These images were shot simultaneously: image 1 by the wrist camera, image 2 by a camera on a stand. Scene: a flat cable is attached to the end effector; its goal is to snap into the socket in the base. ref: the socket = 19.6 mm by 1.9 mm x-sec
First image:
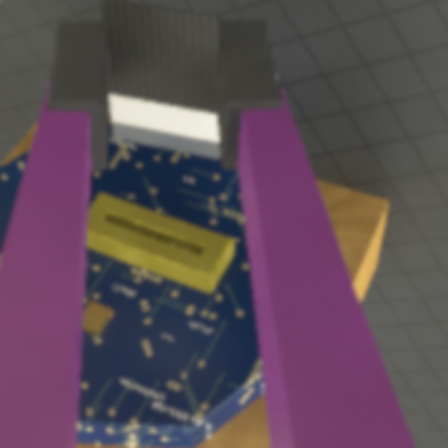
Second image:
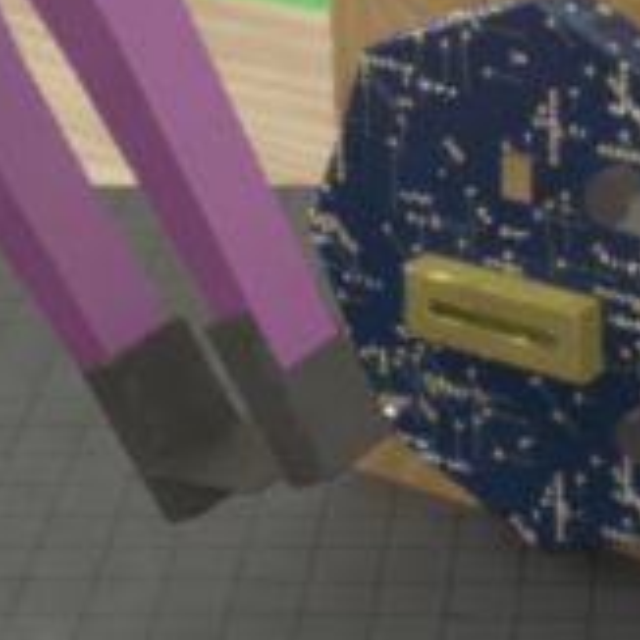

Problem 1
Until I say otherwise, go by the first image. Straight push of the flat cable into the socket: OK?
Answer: Not yet. Roll the flat cable 8.6 degrees clockwise, as seen from its back end. Move the flat cable 0.31 cm left. Then push it straight in.

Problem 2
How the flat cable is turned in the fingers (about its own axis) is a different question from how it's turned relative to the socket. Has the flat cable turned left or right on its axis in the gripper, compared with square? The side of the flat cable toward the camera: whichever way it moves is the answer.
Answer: Left
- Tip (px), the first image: [166, 146]
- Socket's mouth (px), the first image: [153, 232]
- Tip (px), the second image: [356, 393]
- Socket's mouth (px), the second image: [489, 324]
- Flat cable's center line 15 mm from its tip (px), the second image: [276, 437]
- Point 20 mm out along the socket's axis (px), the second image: [391, 379]
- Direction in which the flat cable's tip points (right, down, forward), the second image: [0.57, -0.39, 0.72]
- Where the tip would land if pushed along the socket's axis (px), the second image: [472, 329]
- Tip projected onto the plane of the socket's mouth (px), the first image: [170, 232]
